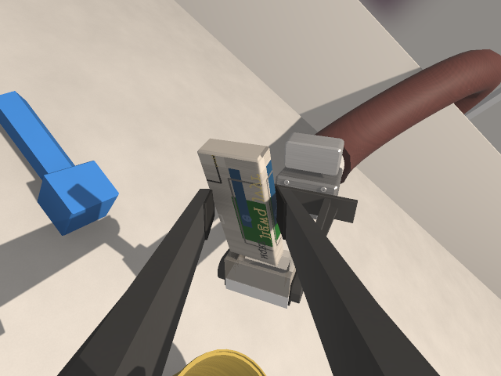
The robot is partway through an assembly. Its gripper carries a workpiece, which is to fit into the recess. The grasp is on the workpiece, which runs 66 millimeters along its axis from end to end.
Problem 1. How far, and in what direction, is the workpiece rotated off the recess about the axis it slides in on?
6 degrees clockwise
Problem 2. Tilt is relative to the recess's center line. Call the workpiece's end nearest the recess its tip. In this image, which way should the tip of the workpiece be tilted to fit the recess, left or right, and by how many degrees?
Left, 9 degrees
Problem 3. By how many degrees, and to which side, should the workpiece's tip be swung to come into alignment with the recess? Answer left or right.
9 degrees, left
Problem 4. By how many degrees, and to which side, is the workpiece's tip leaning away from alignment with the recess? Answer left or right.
9 degrees, right
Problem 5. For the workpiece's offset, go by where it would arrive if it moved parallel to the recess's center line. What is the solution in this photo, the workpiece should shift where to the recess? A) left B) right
B
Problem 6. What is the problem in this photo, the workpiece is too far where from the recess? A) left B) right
A
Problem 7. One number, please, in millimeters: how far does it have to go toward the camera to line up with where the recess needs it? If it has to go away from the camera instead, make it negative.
-3.1 mm
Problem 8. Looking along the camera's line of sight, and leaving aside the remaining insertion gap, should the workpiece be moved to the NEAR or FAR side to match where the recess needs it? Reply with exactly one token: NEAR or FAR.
FAR
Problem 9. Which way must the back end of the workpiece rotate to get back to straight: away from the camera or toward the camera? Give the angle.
Away from the camera, 11°
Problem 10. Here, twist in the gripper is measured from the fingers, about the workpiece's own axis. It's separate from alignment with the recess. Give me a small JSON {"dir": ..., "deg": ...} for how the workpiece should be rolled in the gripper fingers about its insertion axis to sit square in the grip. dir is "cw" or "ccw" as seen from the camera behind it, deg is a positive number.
{"dir": "ccw", "deg": 27}
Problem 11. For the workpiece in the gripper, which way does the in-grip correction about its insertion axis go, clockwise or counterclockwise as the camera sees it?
counterclockwise
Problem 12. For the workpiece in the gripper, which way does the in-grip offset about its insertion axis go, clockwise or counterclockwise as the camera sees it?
clockwise
